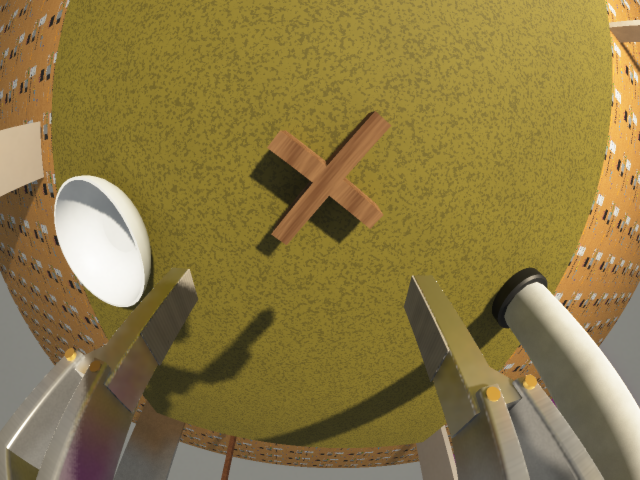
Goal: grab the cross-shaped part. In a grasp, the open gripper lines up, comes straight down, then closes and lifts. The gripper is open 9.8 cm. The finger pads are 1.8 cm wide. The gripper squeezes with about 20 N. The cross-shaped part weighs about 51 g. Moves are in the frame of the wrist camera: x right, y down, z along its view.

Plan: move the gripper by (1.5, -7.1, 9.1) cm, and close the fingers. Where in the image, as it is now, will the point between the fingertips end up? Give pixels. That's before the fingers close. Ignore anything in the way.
(326, 178)

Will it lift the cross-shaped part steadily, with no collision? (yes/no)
yes
